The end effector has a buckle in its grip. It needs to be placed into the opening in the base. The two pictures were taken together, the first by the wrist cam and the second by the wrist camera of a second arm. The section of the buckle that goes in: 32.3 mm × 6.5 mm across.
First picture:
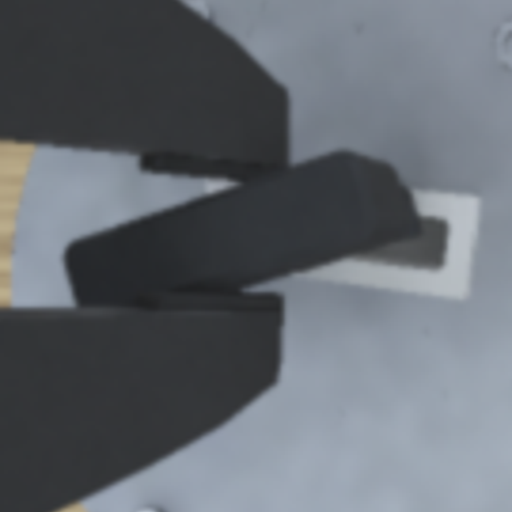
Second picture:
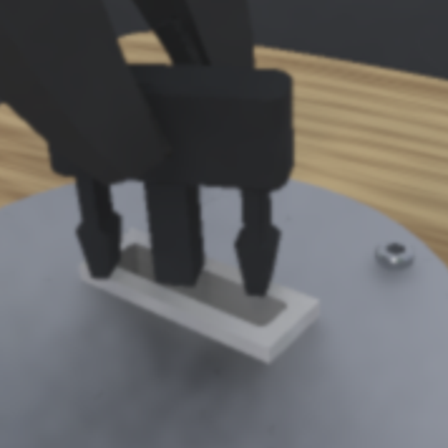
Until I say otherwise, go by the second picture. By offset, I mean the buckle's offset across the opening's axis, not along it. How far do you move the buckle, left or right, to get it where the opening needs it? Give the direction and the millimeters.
1.9 mm right
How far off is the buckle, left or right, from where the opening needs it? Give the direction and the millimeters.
1.9 mm left
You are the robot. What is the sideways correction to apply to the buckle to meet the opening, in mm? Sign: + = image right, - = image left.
+1.9 mm
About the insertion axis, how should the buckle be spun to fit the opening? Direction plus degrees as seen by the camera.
CW 23.1°
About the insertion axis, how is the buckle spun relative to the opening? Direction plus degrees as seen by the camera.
CCW 23.1°
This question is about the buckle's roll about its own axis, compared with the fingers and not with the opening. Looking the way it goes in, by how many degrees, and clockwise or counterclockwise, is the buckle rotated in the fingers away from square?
It's rotated 19.1° counterclockwise away from square.
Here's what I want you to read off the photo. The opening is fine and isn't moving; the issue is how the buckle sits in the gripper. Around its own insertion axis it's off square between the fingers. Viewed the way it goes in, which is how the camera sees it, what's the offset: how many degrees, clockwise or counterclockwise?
19.1 degrees counterclockwise
